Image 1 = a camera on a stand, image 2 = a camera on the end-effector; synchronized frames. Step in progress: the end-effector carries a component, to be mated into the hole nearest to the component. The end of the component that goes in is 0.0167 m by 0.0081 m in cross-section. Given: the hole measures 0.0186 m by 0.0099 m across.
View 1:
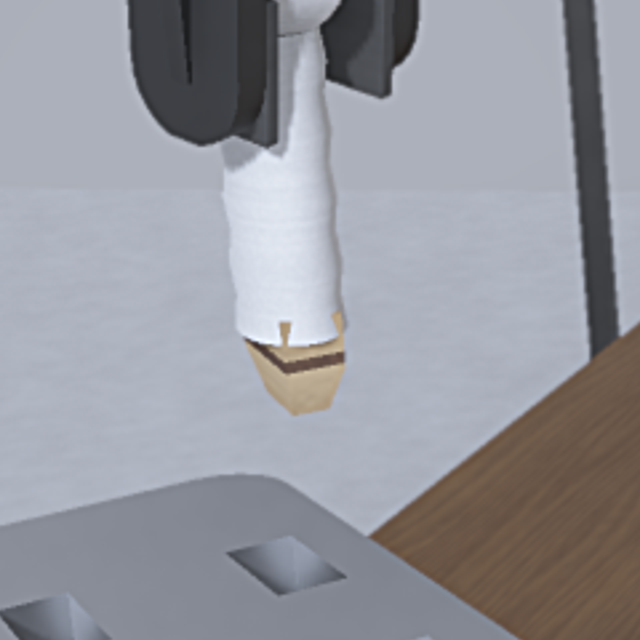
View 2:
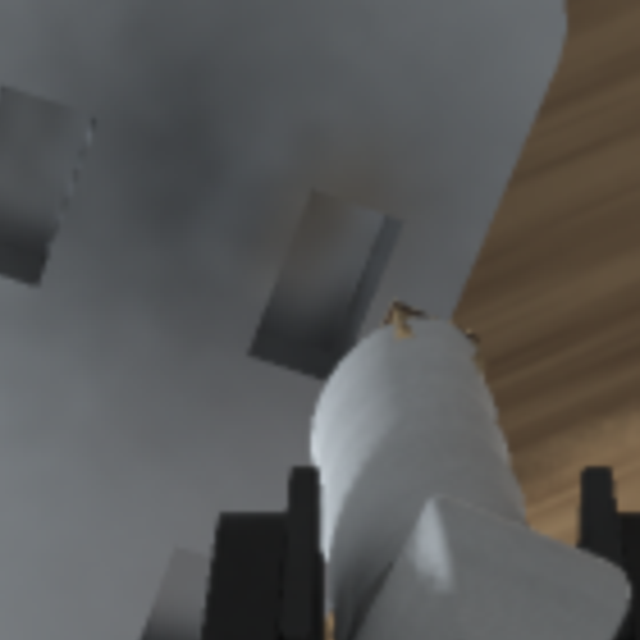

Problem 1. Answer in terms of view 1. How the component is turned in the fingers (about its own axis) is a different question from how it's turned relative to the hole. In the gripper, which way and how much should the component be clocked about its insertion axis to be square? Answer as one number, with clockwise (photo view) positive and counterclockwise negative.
-26.1°

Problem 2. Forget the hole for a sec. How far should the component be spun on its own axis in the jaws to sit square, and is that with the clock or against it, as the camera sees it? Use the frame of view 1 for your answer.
26.1 degrees against the clock

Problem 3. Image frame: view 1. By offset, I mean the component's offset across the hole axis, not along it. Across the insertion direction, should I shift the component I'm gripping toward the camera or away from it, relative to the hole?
I should shift it toward the camera.

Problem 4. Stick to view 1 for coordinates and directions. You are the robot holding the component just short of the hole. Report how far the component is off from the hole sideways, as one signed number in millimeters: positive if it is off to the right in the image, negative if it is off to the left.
+4.1 mm

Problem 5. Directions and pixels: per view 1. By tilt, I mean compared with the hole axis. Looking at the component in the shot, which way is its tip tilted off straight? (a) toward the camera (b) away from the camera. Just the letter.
b

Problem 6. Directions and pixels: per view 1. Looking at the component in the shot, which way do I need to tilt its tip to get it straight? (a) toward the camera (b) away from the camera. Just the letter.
a

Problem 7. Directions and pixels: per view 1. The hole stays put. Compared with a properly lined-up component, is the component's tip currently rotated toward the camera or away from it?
The tip is rotated 2.8° away from the camera.

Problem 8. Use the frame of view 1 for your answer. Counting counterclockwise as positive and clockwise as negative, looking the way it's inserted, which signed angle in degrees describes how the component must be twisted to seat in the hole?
4.2°
